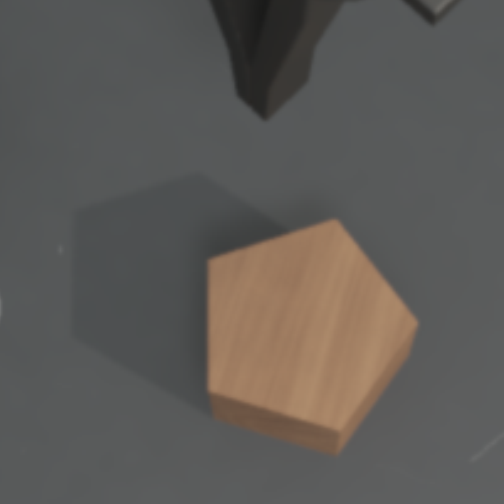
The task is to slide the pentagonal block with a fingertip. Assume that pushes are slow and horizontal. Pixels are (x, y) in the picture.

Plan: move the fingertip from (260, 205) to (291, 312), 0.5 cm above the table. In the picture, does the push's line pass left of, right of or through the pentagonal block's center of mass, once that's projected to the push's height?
Through it

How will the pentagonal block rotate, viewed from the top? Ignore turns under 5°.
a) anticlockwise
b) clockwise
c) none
c
